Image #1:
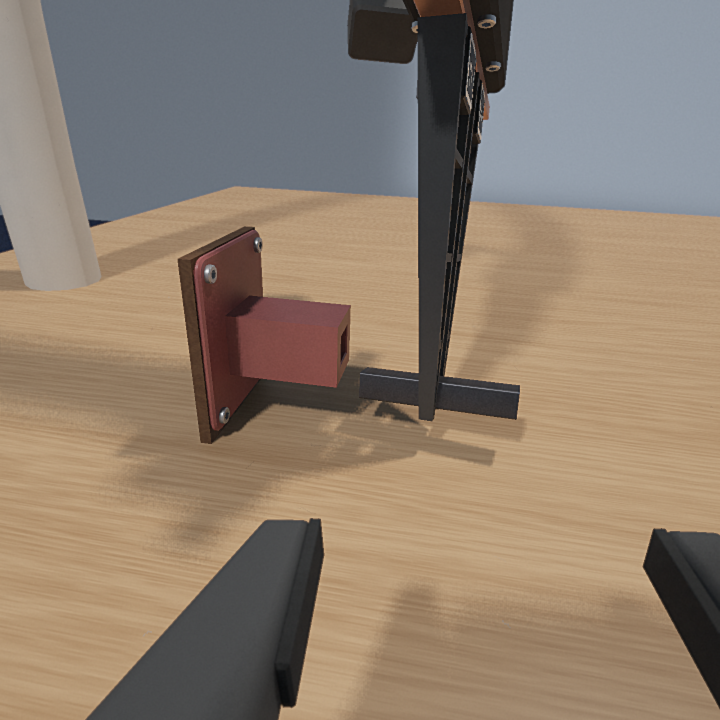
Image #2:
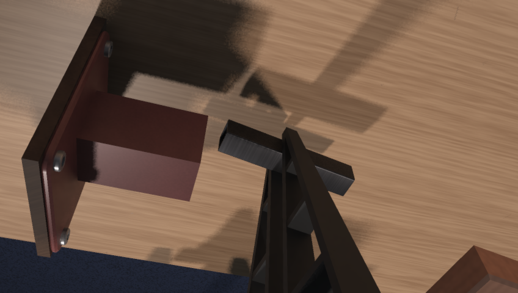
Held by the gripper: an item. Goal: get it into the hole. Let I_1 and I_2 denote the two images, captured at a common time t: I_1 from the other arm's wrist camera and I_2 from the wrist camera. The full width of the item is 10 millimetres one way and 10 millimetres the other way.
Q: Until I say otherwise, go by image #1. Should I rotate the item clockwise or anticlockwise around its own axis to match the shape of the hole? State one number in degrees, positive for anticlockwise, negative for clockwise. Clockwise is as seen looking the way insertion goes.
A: 13
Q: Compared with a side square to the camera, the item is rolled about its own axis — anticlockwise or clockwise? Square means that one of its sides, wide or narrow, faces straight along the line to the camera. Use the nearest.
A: Anticlockwise
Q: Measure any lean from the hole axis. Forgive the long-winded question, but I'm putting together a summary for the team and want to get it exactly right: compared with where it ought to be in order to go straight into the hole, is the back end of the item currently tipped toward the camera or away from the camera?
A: Toward
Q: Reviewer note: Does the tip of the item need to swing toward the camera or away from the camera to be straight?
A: The tip needs to swing 9° toward the camera.
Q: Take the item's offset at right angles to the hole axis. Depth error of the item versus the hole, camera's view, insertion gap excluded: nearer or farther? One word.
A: farther
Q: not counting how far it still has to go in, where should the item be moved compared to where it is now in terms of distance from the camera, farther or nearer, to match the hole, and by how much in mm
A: nearer, 6.6 mm
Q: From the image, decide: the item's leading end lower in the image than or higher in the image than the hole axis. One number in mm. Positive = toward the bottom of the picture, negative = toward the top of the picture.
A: 12.9
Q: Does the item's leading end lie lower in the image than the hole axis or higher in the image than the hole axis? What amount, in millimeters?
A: Lower, 12.9 mm
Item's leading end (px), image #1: (363, 382)
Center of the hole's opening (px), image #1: (343, 345)
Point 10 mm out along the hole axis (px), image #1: (370, 348)
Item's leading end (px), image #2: (223, 135)
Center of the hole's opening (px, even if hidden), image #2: (198, 158)
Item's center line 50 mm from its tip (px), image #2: (334, 176)
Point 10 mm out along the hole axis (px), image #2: (225, 164)
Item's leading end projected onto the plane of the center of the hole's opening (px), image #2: (203, 130)
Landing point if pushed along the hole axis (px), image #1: (343, 379)
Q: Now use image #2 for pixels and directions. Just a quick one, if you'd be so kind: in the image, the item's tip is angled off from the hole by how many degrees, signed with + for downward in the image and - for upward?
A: -8°
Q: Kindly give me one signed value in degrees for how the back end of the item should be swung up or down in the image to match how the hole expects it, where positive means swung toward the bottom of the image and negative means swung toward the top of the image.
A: -8°
